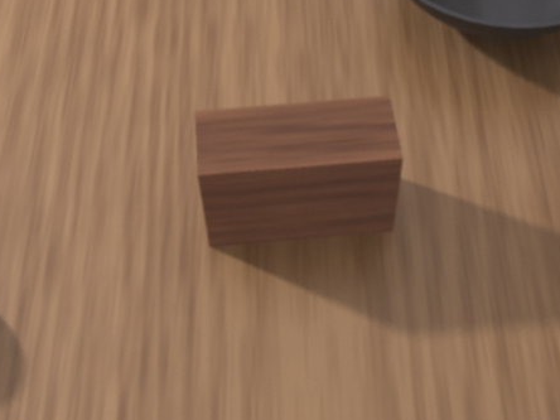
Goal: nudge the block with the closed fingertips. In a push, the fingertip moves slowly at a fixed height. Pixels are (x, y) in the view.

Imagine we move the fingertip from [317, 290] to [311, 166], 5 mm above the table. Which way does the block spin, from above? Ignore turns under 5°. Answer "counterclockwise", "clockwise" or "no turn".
counterclockwise
